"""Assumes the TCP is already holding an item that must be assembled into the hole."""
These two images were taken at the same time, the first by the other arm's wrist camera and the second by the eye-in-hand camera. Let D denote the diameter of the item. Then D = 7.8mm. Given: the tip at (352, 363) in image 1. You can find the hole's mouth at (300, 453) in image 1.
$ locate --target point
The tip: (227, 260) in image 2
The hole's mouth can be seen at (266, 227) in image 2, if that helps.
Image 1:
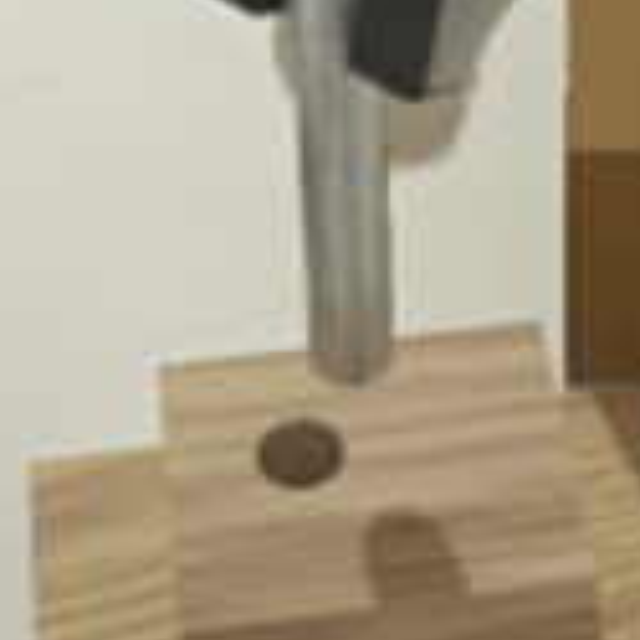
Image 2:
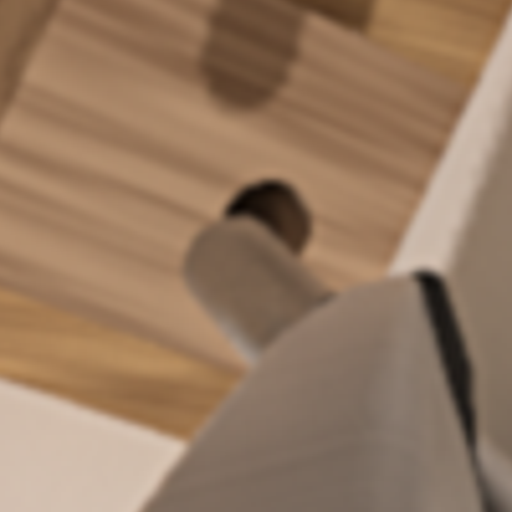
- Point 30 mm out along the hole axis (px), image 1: (287, 205)
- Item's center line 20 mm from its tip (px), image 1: (344, 192)
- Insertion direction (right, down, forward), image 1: [0.00, 0.85, 0.53]
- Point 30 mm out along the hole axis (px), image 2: (408, 346)
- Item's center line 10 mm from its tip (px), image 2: (267, 303)
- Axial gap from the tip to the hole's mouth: 7.7 mm
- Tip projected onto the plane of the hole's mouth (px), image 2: (199, 233)
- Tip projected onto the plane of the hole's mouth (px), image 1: (354, 424)
